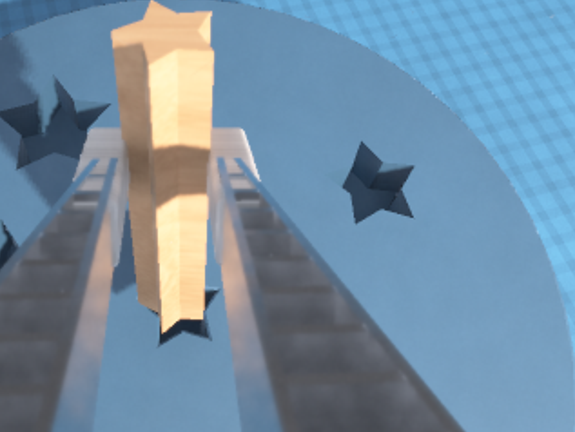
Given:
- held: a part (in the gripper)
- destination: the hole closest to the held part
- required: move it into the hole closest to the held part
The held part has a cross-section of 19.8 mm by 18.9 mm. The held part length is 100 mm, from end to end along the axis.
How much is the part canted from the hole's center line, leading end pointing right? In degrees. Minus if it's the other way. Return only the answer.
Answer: 2
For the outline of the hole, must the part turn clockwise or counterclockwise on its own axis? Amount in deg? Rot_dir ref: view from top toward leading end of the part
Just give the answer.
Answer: Clockwise, 13°
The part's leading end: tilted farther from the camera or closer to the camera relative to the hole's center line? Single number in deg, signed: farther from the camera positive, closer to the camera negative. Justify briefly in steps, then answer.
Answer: Leading end at (173, 301)
50 mm back along its center line: (171, 196)
If it were straight, that would be at (175, 235)
The difference has a component of 41.3 px farther from the camera
At about 3.9 px/mm, that's 41.3 / 3.9 = 10.6 mm
Its top leans asin(10.6 / 50) = 12° that way, so its leading end points closer to the camera
=> -12
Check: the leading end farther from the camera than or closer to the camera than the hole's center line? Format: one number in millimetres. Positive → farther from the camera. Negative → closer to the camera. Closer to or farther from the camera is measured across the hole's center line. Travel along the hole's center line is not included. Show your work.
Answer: Leading end at (173, 301), hole at (180, 306)
Gap along the axis ≈ 13.4 mm
Pushed straight in, it lands at (173, 314)
Its miss has a component of 8.3 px closer to the camera
Scale that way ≈ 3.18 px/mm
Offset = 8.3 / 3.18 = 2.6 mm
=> -2.6
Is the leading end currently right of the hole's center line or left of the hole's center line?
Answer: Left
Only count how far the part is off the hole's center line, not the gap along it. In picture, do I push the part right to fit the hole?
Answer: Yes
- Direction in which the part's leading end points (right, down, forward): [-0.05, 0.70, 0.71]
